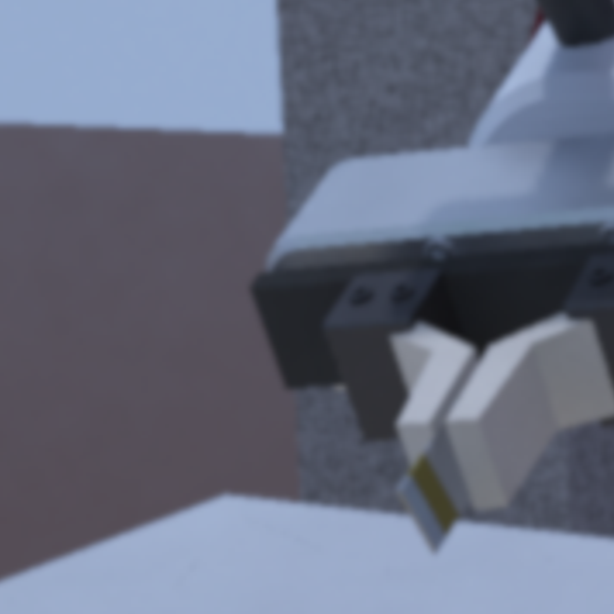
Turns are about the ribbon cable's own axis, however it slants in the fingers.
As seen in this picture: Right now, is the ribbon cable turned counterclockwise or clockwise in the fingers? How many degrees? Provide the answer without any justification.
12.2° counterclockwise
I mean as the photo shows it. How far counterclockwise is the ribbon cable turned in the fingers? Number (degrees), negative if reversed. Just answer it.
+12.2
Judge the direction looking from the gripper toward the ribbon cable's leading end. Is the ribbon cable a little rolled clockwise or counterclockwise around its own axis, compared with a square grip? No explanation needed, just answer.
clockwise
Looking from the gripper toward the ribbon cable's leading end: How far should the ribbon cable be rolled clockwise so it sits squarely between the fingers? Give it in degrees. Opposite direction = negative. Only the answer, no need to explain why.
-12.2
